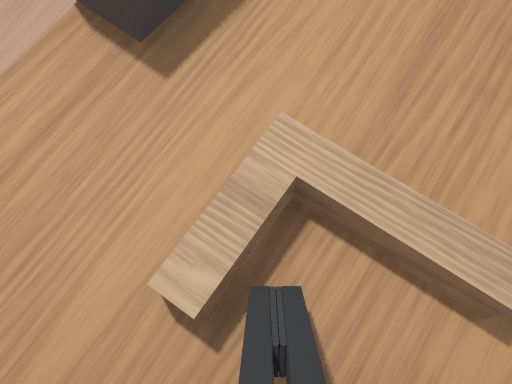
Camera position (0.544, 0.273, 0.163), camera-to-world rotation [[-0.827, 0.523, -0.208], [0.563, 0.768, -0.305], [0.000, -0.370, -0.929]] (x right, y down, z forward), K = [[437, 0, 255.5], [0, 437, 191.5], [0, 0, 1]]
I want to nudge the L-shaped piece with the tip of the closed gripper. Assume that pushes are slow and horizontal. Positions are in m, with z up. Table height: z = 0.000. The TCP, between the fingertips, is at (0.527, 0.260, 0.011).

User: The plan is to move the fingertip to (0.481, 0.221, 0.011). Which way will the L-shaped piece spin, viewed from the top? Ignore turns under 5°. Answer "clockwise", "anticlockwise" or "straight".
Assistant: clockwise
